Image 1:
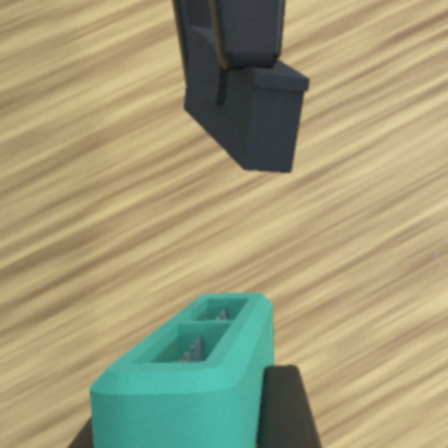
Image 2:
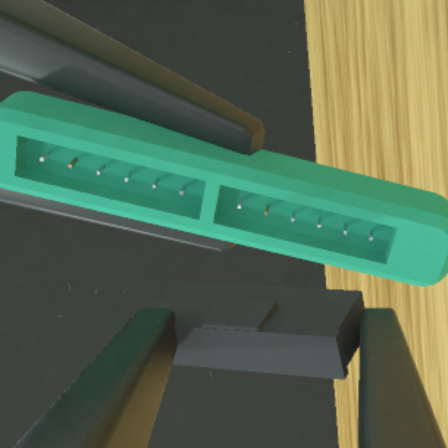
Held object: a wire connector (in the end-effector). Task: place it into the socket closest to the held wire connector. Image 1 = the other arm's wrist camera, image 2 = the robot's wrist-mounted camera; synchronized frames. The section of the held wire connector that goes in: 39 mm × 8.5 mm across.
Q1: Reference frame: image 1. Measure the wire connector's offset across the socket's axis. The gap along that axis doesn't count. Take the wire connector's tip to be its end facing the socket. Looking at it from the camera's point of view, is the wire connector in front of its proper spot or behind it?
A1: front

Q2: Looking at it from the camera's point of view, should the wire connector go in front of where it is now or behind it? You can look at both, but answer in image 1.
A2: behind

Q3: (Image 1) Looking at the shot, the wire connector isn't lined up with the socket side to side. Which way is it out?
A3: Right

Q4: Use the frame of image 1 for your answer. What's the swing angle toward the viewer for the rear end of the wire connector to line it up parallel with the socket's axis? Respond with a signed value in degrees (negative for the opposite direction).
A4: -18

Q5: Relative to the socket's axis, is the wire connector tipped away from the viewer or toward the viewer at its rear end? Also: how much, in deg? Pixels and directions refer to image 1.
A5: toward, 18°

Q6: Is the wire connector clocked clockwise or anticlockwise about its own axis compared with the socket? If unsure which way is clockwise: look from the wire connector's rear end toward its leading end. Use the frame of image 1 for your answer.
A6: anticlockwise

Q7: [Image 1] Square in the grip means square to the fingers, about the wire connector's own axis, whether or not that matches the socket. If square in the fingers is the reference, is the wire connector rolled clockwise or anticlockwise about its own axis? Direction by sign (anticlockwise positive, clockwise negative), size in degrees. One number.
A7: 9
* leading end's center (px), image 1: (232, 139)
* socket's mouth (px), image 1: (219, 308)
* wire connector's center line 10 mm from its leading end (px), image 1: (240, 82)
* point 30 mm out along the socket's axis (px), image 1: (211, 146)
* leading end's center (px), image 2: (271, 303)
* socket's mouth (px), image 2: (305, 225)
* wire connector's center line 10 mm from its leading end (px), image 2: (249, 333)
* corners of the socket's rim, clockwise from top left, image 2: (219, 184), (397, 227), (386, 264), (212, 223)
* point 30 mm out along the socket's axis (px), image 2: (295, 286)
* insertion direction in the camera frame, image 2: [-0.01, -0.50, 0.87]
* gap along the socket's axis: 31 mm
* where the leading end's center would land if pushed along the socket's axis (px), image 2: (284, 239)
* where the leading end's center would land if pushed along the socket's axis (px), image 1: (240, 309)

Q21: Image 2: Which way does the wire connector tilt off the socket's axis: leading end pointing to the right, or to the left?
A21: right

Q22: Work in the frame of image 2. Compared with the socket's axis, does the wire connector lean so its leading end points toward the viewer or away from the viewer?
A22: toward

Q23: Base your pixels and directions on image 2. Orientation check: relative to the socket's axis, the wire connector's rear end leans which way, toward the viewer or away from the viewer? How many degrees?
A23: away, 11°
